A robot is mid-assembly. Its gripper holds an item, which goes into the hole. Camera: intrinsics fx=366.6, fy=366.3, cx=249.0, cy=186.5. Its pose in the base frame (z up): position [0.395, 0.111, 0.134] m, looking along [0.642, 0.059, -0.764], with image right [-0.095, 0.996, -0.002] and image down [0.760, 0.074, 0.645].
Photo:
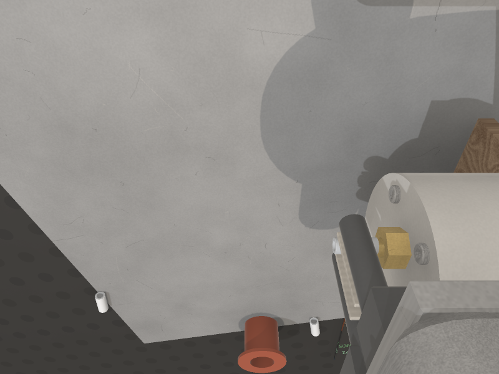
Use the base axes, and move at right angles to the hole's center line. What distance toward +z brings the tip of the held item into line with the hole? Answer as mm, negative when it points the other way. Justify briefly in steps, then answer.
Move toward the bottom of the picture ≈ 0.6 mm, along [0.65, 0.06, 0.76]
Move away from the viewer ≈ 0.0 mm, along [0.76, 0.07, -0.65]
z: 0.6 × 0.76 + 0.0 × -0.65 = 0.5 mm
Final answer: 0.5
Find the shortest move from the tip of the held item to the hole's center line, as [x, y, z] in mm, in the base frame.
[0.4, 0.0, 0.5]
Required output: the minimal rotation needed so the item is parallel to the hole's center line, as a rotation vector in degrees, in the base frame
[0, 0, 0]
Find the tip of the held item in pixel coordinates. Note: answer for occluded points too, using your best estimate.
(376, 245)
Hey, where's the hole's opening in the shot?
(380, 247)
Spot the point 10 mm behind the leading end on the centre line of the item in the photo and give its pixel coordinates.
(348, 245)
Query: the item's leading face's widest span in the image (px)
17 px
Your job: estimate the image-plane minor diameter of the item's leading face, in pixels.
6 px
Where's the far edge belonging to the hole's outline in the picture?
(377, 247)
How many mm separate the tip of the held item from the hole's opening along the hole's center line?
1.6 mm
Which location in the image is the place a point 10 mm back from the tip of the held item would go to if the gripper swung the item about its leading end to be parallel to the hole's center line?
(348, 245)
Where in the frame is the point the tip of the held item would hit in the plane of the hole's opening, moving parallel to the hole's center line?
(380, 245)
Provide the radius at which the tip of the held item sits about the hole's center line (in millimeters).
0.6 mm
